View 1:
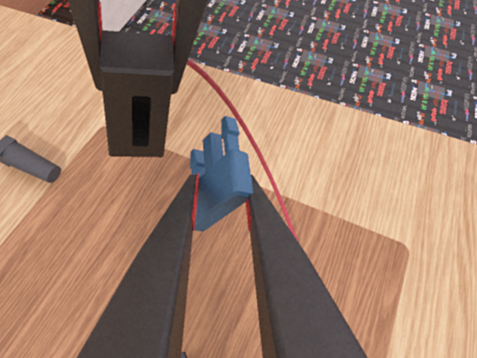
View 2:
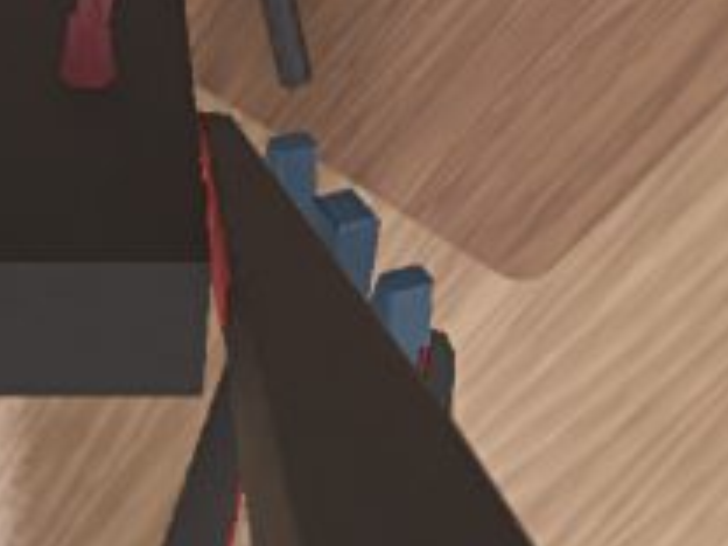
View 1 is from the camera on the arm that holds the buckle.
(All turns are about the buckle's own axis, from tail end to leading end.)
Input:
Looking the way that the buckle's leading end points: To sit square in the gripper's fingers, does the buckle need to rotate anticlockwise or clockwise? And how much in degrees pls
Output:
31 deg anticlockwise

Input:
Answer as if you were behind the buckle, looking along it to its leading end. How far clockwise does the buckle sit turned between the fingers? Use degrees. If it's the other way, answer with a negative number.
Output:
+31

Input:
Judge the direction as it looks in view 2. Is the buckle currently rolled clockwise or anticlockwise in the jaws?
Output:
anticlockwise

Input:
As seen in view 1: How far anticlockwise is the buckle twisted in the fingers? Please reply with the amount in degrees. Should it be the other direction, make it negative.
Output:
-31
